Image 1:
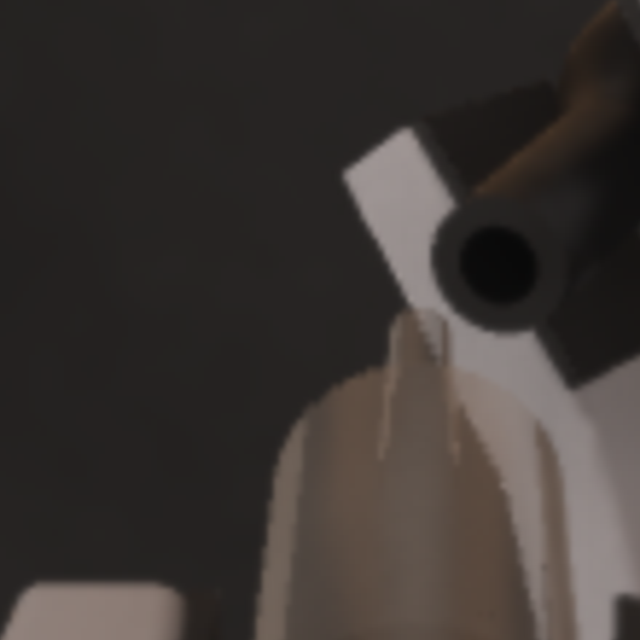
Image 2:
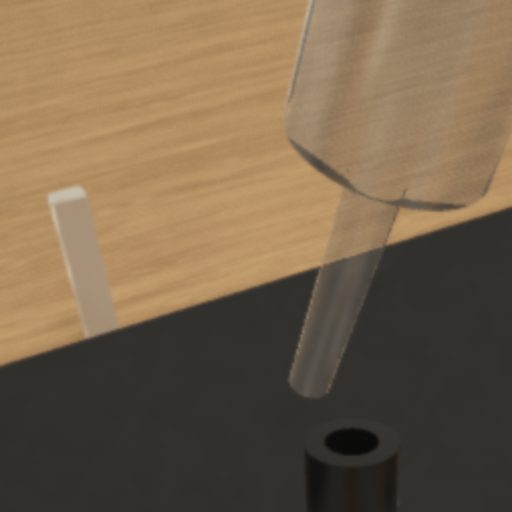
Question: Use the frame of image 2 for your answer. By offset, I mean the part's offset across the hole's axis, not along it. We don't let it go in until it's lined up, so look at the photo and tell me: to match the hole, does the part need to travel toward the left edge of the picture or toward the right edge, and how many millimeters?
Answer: Toward the right edge, 4.0 mm
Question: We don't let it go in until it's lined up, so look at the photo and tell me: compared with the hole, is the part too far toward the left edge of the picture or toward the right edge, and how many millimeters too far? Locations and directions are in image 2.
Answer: Toward the left edge, 4.0 mm
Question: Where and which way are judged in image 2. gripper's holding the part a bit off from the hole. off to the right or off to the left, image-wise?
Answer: to the left
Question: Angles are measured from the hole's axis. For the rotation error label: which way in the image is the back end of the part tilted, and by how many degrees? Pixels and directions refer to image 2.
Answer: Right, 16°
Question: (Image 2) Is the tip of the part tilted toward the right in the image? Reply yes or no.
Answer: no
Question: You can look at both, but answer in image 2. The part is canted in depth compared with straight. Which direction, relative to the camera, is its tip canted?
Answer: Away from the camera
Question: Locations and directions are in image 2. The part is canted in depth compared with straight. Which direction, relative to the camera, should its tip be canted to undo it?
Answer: Toward the camera
